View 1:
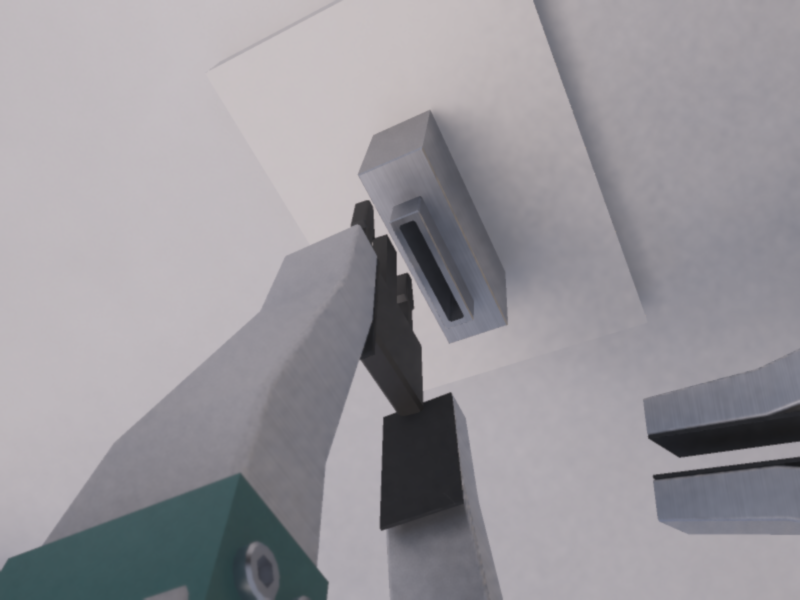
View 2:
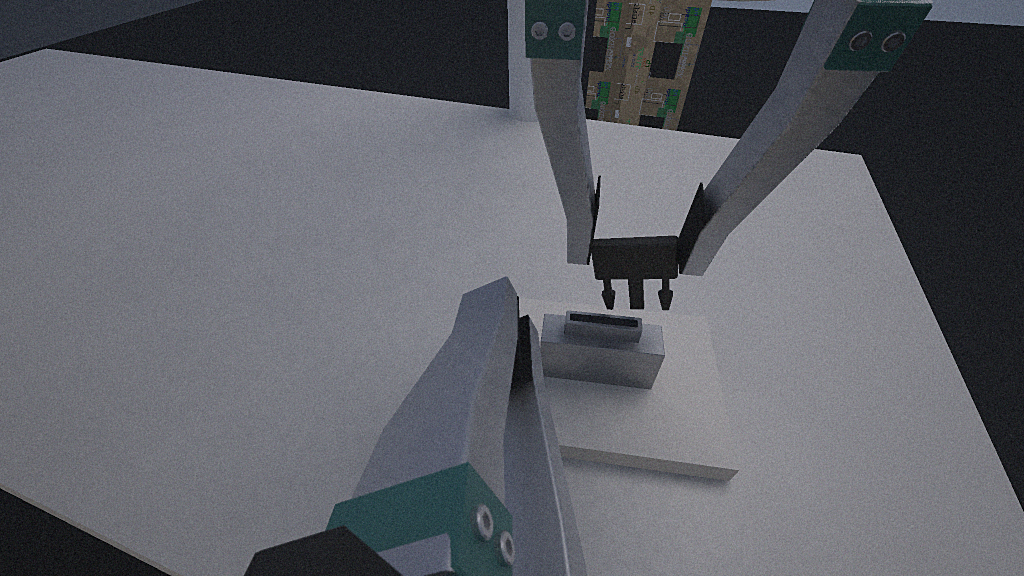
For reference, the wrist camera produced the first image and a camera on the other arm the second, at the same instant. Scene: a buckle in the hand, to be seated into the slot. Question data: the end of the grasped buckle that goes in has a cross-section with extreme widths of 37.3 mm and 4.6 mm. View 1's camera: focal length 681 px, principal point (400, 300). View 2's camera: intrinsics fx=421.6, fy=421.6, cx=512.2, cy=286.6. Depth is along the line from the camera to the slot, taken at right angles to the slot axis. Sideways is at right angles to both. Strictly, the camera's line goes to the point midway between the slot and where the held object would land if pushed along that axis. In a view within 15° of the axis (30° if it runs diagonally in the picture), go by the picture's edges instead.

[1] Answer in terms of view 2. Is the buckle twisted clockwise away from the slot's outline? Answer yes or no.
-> Yes
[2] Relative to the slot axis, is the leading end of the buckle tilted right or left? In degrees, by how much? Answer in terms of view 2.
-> 13° right
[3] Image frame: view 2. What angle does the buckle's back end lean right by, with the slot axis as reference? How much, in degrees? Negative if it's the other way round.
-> -13
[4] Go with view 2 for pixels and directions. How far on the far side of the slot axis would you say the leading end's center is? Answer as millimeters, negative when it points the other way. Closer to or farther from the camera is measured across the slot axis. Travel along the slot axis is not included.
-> +10.6
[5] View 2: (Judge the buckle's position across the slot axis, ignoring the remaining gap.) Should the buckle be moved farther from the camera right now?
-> No
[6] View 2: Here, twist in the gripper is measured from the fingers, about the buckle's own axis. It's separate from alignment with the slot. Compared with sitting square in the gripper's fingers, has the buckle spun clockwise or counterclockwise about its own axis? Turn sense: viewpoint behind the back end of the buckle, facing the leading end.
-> clockwise
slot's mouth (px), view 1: (432, 273)
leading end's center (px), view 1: (384, 244)
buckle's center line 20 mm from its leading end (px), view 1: (383, 291)
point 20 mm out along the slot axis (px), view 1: (428, 308)
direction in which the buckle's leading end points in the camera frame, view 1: [0.00, -0.71, 0.71]
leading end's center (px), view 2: (637, 306)
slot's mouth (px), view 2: (603, 320)
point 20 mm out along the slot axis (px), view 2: (608, 296)
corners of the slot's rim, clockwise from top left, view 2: (570, 313), (637, 320), (638, 327), (569, 320)
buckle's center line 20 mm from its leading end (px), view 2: (635, 281)
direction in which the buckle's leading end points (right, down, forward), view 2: [0.24, 0.70, 0.67]
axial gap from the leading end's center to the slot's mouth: 6.2 mm
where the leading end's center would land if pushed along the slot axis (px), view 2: (635, 314)
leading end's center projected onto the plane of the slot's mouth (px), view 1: (387, 234)
